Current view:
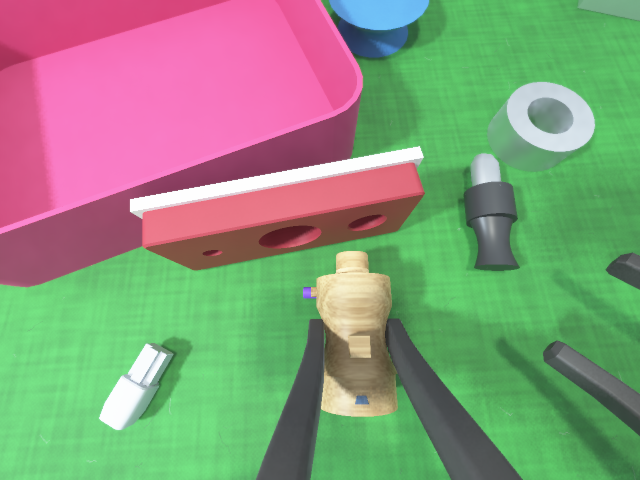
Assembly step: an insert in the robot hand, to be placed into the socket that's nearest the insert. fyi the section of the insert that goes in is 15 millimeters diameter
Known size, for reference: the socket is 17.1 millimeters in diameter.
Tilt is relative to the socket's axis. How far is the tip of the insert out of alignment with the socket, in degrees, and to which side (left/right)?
11 degrees, right

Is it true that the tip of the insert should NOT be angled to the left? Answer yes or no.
no

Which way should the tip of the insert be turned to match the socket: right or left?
Left

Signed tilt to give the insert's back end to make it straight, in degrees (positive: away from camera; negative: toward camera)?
+2°

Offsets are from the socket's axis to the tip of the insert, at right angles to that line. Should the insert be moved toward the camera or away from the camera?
toward the camera

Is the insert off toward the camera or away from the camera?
away from the camera

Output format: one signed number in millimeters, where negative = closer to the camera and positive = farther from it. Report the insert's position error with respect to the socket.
4.0

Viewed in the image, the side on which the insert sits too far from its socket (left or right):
Left

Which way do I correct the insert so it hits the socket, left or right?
right
